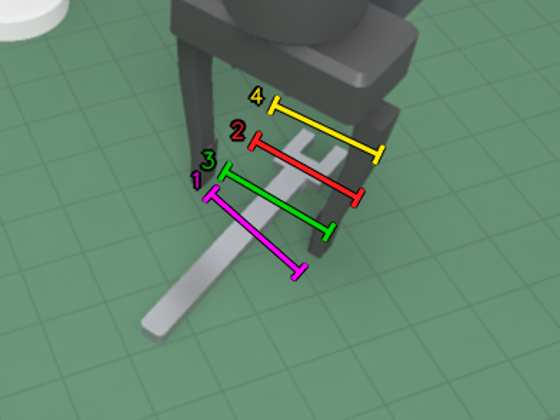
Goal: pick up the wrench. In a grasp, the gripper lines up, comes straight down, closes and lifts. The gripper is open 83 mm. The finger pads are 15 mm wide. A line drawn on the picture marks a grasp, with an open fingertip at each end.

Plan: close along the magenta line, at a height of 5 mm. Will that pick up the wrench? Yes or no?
Yes
